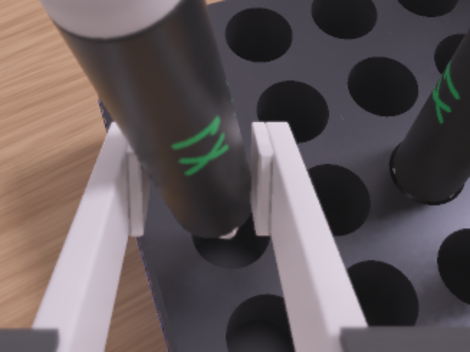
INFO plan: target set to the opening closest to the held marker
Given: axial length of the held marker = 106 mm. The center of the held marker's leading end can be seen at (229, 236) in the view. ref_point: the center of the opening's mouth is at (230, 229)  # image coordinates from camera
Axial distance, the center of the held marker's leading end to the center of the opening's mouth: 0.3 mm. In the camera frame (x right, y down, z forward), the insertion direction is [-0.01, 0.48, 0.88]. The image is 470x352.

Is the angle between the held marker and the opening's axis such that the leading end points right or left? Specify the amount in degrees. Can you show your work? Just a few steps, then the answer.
Leading end at (229, 236)
50 mm back along its center line: (192, 149)
If it were straight, that would be at (241, 141)
The difference has a component of 47.7 px left
At about 5.79 px/mm, that's 47.7 / 5.79 = 8.2 mm
Its tail end leans asin(8.2 / 50) = 9° that way, so its leading end points right
Final answer: 9° right
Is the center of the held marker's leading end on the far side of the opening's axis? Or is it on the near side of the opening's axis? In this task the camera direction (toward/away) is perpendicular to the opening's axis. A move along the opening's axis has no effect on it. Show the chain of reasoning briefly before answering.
Leading end at (229, 236), opening at (230, 229)
Gap along the axis ≈ 0.3 mm
Pushed straight in, it lands at (229, 237)
Its miss has a component of 7.2 px to the near side
Scale that way ≈ 3.98 px/mm
Offset = 7.2 / 3.98 = 1.8 mm
Final answer: Near side
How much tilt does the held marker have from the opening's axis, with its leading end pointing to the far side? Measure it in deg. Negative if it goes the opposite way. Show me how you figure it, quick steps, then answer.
Leading end at (229, 236)
50 mm back along its center line: (192, 149)
If it were straight, that would be at (241, 141)
The difference has a component of 11.9 px to the near side
At about 5.18 px/mm, that's 11.9 / 5.18 = 2.3 mm
Its tail end leans asin(2.3 / 50) = 3° that way, so its leading end points to the far side
Final answer: +3
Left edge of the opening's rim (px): (191, 224)
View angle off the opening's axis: 20°
